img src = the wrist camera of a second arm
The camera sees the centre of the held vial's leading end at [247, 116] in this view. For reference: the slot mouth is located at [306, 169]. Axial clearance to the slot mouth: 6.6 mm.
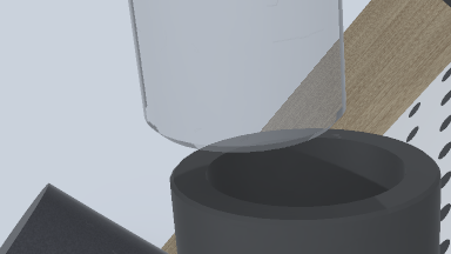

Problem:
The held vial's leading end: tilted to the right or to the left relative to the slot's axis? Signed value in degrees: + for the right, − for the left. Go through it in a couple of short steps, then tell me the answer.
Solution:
Leading end at [247, 116]
10 mm back along its center line: [238, 17]
If it were straight, that would be at [240, 15]
The difference has a component of 1.9 px to the left
At about 10.59 px/mm, that's 1.9 / 10.59 = 0.2 mm
Its tail end leans asin(0.2 / 10) = 1° that way, so its leading end points to the right
Final answer: 1
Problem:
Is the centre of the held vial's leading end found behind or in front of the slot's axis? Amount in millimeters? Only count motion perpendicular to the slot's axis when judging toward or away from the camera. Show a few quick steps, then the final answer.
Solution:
Leading end at [247, 116], slot at [306, 169]
Gap along the axis ≈ 6.6 mm
Pushed straight in, it lands at [251, 178]
Its miss has a component of 7.6 px toward the viewer
Scale that way ≈ 3.35 px/mm
Offset = 7.6 / 3.35 = 2.3 mm
Final answer: in front, 2.3 mm
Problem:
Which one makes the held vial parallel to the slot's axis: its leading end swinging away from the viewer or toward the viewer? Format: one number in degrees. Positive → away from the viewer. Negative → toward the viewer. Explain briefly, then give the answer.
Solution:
If it were straight, the held vial would be seen about 73° from end-on
It's seen about 69° from end-on
Its tail end leans 73 - 69 = 4° toward the viewer, so its leading end points away from the viewer
Final answer: -4
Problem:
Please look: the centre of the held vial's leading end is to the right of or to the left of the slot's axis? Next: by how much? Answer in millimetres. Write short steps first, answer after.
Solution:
Leading end at [247, 116], slot at [306, 169]
Gap along the axis ≈ 6.6 mm
Pushed straight in, it lands at [251, 178]
Its miss has a component of 56.1 px to the left
Scale that way ≈ 9.67 px/mm
Offset = 56.1 / 9.67 = 5.8 mm
Final answer: left, 5.8 mm
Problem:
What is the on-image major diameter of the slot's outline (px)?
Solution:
200 px
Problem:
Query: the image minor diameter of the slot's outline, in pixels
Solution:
69 px
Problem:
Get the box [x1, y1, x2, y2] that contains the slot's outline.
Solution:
[206, 137, 405, 206]
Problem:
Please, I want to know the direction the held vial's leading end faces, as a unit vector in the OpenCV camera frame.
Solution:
[-0.01, 0.85, 0.53]
